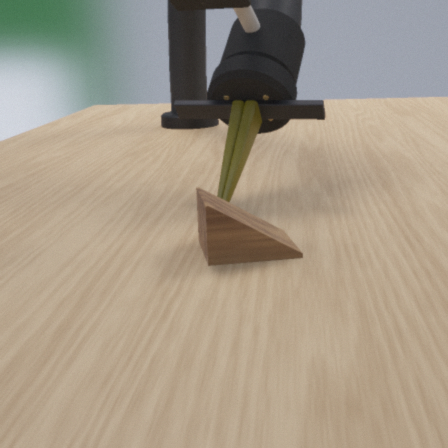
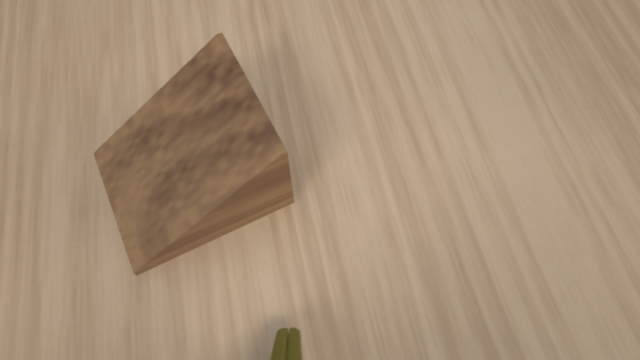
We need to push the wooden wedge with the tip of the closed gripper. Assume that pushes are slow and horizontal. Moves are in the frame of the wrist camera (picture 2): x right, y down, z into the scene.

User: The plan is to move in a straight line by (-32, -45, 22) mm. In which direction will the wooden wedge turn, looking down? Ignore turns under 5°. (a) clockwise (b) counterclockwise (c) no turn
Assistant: a
